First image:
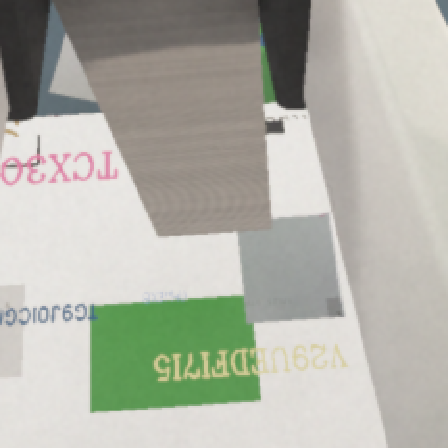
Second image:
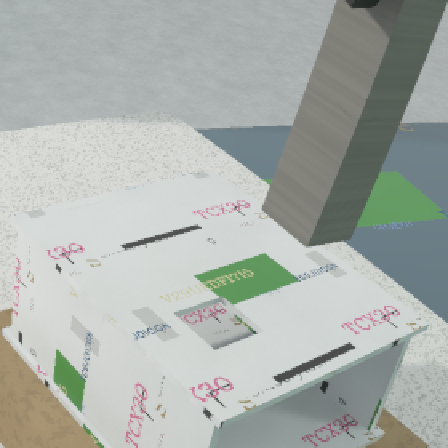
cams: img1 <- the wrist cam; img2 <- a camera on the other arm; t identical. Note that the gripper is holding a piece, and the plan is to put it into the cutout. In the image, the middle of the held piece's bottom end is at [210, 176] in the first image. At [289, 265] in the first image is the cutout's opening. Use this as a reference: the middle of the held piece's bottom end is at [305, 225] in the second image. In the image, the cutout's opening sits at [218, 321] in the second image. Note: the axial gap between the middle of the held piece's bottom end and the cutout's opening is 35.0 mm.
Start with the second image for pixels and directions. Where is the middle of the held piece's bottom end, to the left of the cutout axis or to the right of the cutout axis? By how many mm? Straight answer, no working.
right, 18 mm
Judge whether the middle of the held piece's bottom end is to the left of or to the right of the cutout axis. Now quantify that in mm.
right, 18 mm
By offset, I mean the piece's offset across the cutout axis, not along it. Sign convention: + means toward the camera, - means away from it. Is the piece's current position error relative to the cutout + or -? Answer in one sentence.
The error is -.
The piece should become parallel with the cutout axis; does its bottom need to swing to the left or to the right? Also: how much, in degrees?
right, 7.1°
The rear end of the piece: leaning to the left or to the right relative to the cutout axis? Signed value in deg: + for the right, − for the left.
7.1
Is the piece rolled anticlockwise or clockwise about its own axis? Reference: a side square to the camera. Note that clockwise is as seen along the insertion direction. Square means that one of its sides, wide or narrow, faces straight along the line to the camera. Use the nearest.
clockwise
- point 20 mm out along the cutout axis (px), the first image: [302, 245]
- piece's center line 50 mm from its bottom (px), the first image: [181, 45]
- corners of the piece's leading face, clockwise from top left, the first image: [154, 127], [259, 118], [272, 229], [158, 238]
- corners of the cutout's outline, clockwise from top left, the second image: [173, 312], [222, 296], [264, 330], [214, 350]
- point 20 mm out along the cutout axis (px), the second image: [231, 266]
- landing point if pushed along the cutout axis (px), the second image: [279, 324]
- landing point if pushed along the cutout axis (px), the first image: [204, 221]
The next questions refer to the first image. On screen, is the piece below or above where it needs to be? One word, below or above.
above
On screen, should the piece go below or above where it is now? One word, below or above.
below
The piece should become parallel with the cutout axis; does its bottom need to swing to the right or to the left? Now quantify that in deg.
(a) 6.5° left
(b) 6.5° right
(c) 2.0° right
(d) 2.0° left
a
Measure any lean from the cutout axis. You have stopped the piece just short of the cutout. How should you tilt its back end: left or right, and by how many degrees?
Right, 6.5°
